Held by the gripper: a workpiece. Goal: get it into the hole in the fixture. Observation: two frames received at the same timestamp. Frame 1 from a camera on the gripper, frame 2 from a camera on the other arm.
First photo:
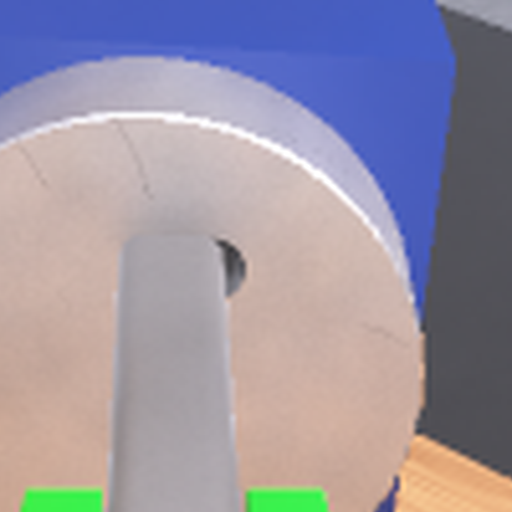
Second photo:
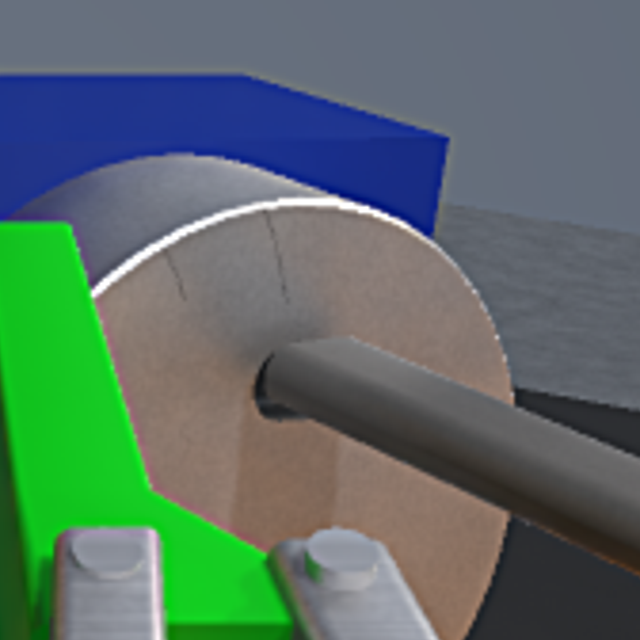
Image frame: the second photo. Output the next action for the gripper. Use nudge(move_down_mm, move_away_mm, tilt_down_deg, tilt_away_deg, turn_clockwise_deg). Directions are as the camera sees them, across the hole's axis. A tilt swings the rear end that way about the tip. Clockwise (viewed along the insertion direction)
nudge(1.4, 3.0, 1, -1, 3)
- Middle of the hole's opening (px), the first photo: (186, 268)
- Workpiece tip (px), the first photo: (170, 258)
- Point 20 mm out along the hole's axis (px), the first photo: (184, 332)
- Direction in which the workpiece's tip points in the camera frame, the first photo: [-0.01, -0.56, 0.83]
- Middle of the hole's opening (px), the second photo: (311, 382)
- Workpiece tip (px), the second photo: (312, 369)
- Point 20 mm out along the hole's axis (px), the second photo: (430, 438)
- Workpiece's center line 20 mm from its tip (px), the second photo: (437, 425)
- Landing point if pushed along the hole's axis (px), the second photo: (299, 362)
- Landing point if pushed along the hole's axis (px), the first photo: (171, 251)

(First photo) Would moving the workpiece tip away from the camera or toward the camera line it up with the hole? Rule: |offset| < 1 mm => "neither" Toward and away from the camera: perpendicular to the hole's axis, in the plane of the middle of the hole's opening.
Away
